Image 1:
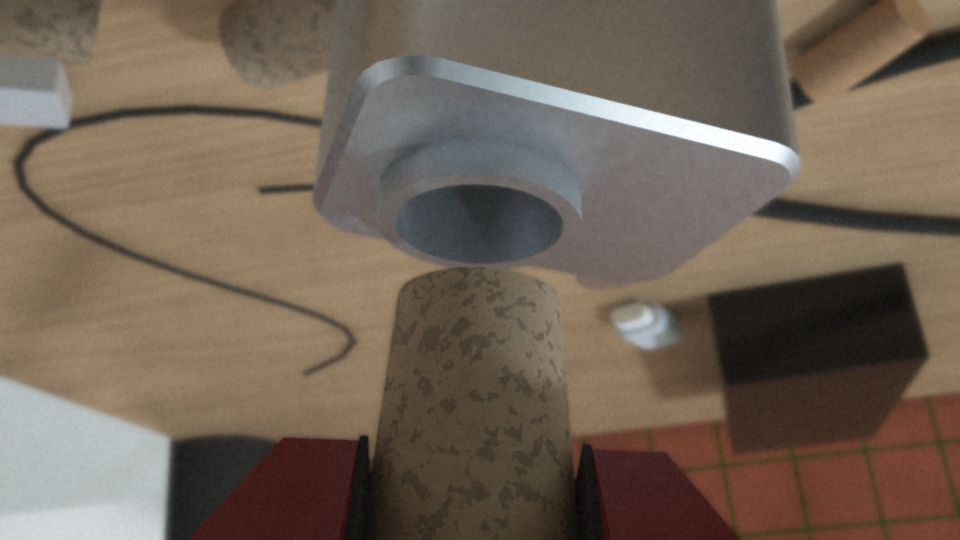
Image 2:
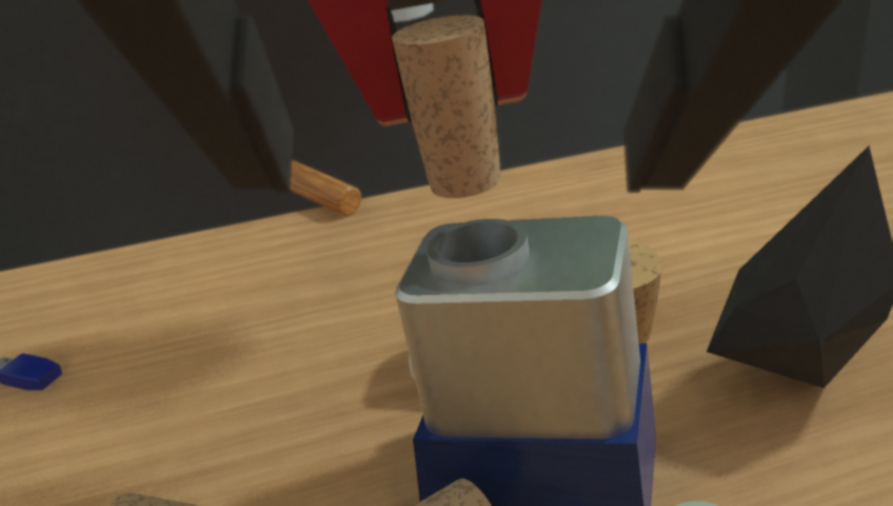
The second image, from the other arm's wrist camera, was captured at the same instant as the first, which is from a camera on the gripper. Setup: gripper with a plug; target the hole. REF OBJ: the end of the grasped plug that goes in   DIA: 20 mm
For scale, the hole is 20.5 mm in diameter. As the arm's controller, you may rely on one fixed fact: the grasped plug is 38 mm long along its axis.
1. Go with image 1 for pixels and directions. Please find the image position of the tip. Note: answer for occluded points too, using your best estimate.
[478, 301]
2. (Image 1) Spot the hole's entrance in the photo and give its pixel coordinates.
[479, 227]
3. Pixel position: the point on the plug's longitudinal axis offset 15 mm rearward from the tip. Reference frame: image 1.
[474, 439]
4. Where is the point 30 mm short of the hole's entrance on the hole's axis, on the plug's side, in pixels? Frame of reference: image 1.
[470, 476]
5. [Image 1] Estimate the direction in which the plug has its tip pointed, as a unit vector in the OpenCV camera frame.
[0.03, -0.91, 0.42]
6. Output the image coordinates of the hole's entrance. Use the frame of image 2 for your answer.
[476, 241]
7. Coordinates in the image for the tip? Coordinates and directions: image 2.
[465, 182]
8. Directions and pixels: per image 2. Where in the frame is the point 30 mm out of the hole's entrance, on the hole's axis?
[455, 127]
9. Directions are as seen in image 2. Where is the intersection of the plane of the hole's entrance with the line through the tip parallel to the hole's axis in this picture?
[474, 228]
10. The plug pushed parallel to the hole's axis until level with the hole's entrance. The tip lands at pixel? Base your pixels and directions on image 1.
[482, 197]
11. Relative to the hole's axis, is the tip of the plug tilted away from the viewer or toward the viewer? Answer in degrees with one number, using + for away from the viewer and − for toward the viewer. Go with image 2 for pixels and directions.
0.1
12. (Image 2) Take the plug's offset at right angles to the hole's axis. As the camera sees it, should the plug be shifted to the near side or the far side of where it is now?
the near side
